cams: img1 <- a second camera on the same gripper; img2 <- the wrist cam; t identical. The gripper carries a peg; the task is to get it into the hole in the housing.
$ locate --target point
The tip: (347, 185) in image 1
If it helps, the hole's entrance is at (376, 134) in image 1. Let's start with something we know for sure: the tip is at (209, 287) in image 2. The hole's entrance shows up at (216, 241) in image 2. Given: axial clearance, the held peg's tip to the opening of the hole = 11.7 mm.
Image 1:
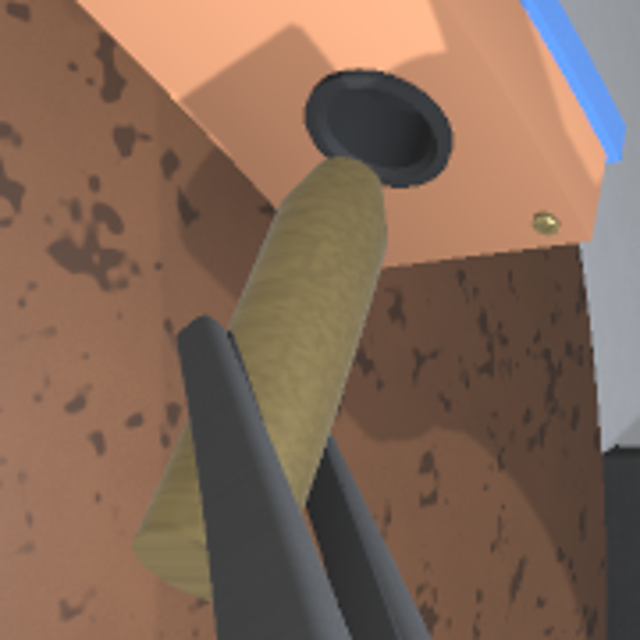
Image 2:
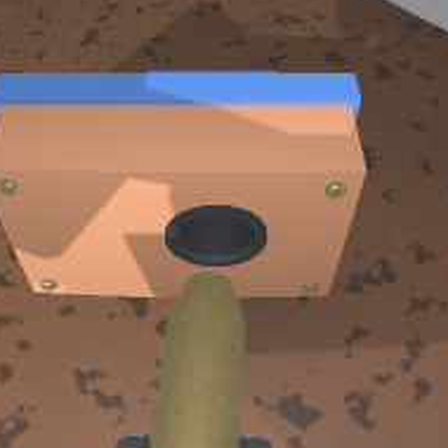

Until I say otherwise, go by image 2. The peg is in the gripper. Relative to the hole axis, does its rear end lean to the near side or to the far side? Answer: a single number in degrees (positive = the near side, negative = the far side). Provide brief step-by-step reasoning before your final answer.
If it were straight, the peg would be seen about 61° from end-on
It's seen about 53° from end-on
Its rear end leans 61 - 53 = 8° to the near side, so its tip points to the far side
Final answer: +8
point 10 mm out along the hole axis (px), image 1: (357, 183)
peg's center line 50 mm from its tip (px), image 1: (234, 489)
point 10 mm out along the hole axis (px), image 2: (216, 279)
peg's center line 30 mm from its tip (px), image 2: (197, 415)
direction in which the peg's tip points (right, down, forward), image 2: [0.07, -0.57, 0.82]
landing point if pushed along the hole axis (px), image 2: (209, 241)
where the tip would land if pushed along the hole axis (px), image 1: (370, 128)

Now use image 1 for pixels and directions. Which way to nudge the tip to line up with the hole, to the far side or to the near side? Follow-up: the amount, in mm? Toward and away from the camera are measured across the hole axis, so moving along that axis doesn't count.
far side, 0.8 mm

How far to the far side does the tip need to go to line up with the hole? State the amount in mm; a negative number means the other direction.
+0.8
